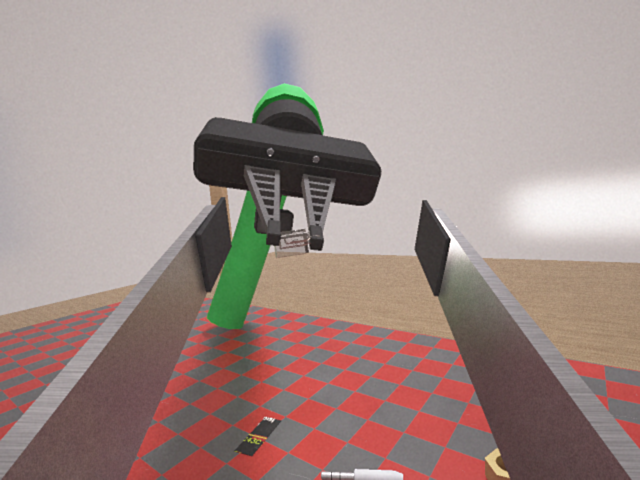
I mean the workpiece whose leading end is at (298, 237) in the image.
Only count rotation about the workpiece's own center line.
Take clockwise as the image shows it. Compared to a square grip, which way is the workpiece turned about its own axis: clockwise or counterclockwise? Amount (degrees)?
14 degrees counterclockwise

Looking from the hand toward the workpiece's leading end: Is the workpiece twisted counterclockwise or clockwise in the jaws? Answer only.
Clockwise

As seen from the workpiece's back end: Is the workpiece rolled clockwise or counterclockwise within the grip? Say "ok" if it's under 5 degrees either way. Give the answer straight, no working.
Clockwise

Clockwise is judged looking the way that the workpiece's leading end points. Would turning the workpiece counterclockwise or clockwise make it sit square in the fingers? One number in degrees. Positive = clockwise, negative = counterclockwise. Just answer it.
-14
